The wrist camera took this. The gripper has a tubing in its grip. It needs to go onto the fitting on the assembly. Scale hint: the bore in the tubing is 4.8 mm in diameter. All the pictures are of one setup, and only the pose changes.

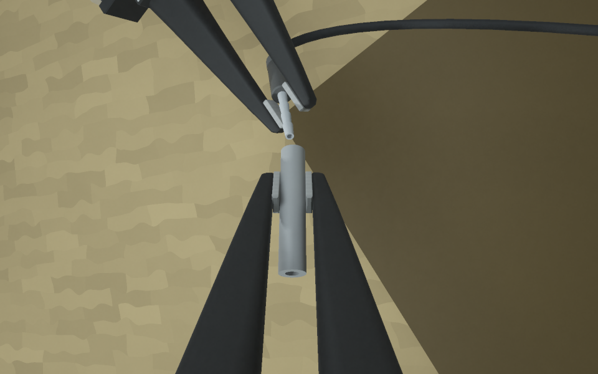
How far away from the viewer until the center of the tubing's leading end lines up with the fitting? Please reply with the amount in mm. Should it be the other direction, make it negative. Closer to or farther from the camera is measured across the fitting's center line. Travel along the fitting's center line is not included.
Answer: -1.7
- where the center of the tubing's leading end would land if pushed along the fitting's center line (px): (290,139)

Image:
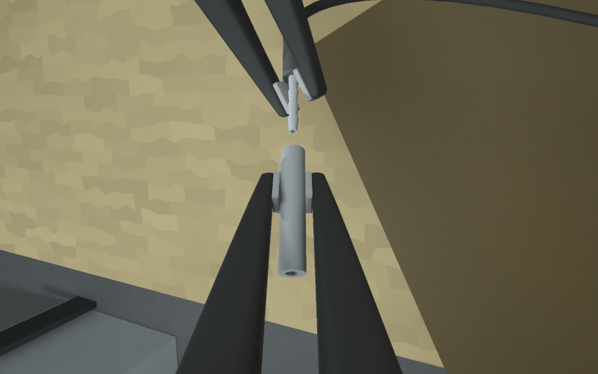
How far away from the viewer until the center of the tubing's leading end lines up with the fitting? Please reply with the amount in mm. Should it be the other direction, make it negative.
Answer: 0.0
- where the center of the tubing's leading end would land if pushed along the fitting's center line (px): (293,131)

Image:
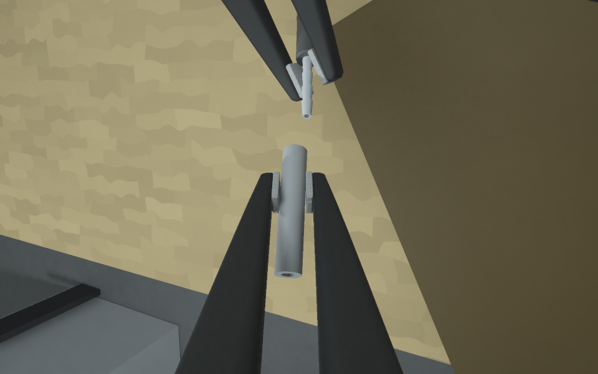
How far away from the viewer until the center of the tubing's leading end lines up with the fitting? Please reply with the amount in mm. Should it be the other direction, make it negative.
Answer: -9.9
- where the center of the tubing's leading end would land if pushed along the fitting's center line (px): (295,131)

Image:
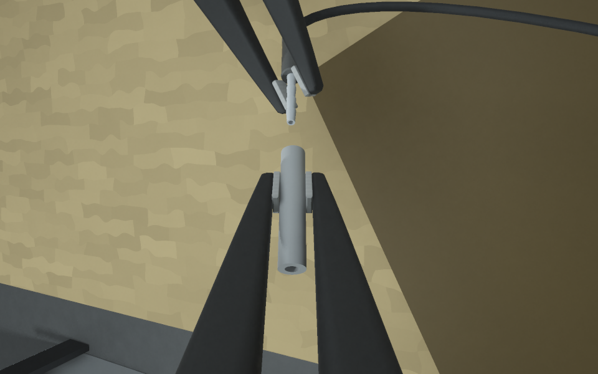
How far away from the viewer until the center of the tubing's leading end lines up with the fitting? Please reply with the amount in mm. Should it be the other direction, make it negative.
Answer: 0.4
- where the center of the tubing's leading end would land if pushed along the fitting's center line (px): (293,121)
